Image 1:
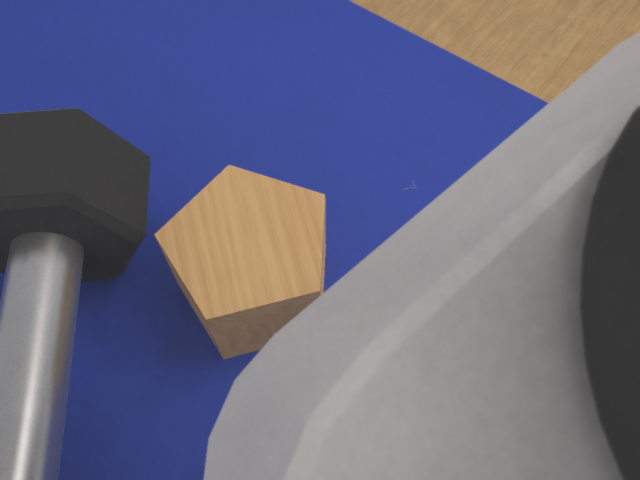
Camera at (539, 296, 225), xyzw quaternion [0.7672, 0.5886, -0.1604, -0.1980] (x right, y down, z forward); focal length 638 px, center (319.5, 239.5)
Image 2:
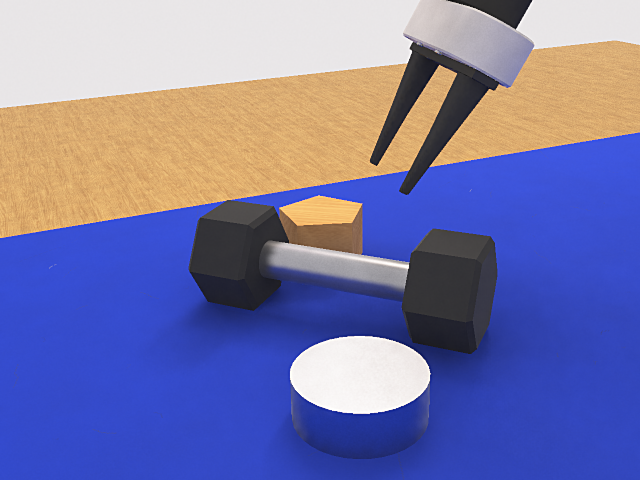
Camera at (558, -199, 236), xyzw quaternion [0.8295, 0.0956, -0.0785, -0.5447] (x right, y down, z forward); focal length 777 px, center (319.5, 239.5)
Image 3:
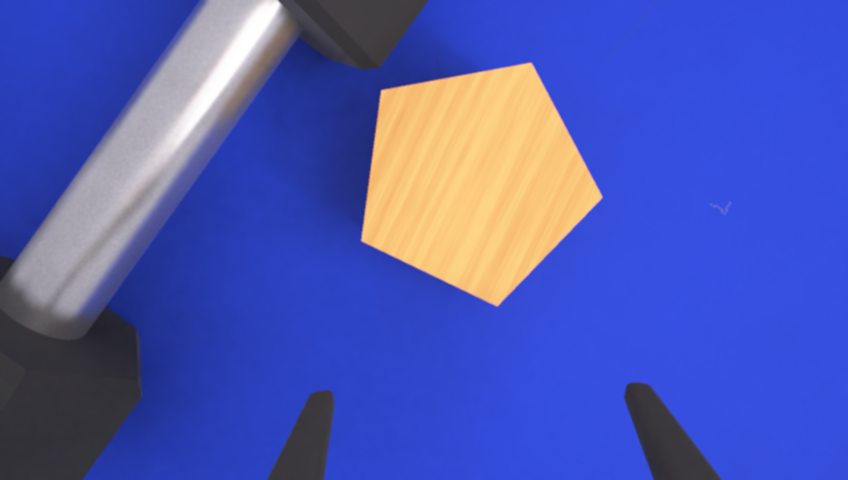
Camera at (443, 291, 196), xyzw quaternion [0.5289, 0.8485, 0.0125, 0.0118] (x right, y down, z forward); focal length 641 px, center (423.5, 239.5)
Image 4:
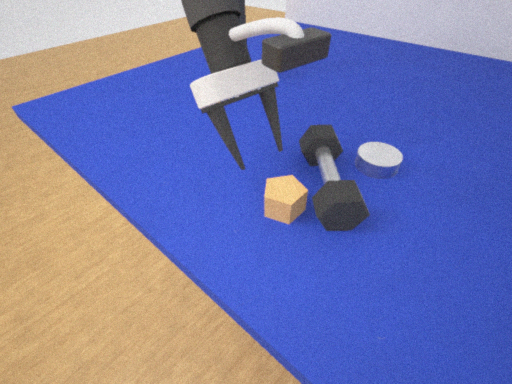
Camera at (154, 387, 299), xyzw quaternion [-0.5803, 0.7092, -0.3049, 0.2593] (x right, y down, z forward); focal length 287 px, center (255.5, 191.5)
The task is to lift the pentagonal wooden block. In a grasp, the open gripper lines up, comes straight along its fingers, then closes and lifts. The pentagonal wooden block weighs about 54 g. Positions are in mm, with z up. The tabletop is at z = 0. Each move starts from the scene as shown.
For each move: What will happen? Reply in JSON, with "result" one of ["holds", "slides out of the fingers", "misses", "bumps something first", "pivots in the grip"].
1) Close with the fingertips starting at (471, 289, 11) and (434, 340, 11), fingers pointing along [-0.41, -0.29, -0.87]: {"result": "slides out of the fingers"}
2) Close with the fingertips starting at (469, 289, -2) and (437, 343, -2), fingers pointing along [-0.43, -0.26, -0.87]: {"result": "bumps something first"}
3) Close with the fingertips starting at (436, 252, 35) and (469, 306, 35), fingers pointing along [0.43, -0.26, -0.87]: {"result": "slides out of the fingers"}
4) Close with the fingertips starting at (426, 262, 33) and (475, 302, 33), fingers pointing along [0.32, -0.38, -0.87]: {"result": "slides out of the fingers"}
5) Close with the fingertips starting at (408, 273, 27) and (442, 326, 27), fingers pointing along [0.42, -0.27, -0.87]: {"result": "holds"}
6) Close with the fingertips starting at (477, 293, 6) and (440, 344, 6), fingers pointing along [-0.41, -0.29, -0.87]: {"result": "misses"}
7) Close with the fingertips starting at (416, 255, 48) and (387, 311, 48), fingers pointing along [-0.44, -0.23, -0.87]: {"result": "misses"}
